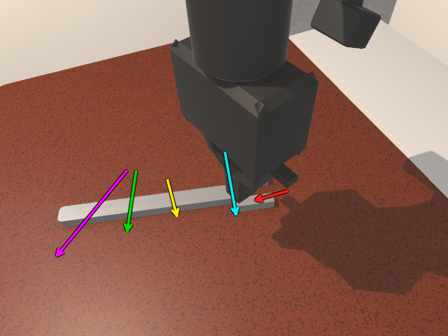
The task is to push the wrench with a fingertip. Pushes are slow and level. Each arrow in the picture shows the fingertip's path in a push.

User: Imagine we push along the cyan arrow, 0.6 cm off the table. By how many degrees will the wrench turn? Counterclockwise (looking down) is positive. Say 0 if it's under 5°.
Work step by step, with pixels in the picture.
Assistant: The push goes from (225, 152) to (236, 214).
In the picture, it goes mostly down.
The center of mass is at (177, 201).
The push's line passes right of the center of mass.
Pushing down, right of the center of mass, turns it clockwise.
Answer: -25
